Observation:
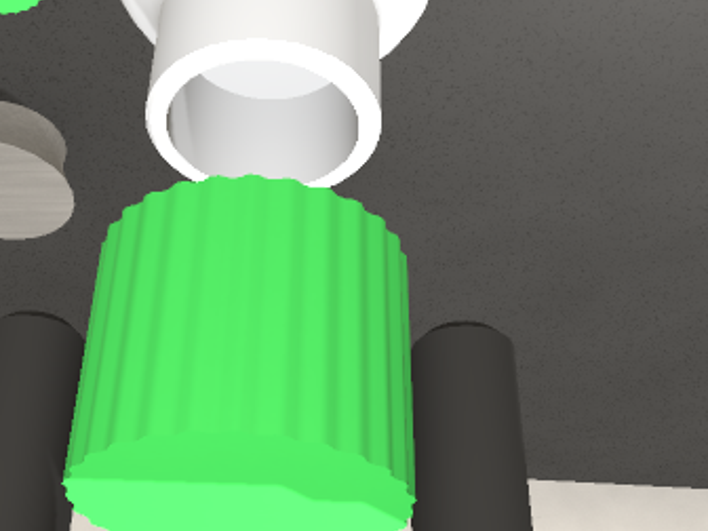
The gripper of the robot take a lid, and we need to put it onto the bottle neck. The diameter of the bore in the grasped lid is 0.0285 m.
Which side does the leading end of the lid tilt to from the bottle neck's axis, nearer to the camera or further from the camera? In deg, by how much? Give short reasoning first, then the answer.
Leading end at [253, 270]
20 mm back along its center line: [242, 444]
If it were straight, that would be at [242, 445]
The difference has a component of 0.1 px nearer to the camera
At about 4.3 px/mm, that's 0.1 / 4.3 = 0.0 mm
Its back end leans asin(0.0 / 20) = 0° that way
Answer: 0°
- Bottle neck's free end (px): [262, 129]
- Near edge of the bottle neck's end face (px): [267, 47]
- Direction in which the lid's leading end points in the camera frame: [0.05, -0.83, 0.56]
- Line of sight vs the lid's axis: 56°
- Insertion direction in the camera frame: [0.05, -0.83, 0.56]
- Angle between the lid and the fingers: 0°
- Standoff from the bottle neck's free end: 19.9 mm
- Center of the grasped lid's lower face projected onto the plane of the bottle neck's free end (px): [262, 129]
